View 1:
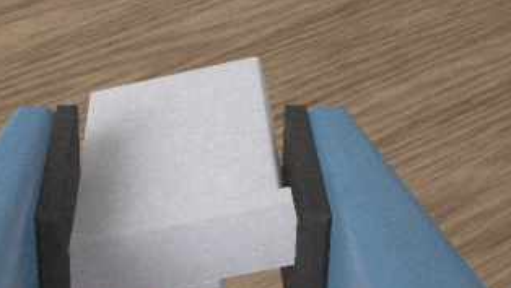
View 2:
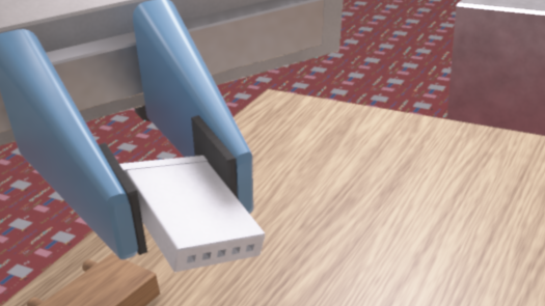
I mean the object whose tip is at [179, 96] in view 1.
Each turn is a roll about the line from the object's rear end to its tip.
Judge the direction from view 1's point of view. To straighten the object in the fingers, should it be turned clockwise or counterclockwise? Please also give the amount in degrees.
14 degrees clockwise
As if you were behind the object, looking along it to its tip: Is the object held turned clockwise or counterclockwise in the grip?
counterclockwise
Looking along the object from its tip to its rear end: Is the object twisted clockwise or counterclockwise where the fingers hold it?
clockwise
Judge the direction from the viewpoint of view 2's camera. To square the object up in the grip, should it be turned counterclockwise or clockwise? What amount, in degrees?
14 degrees counterclockwise
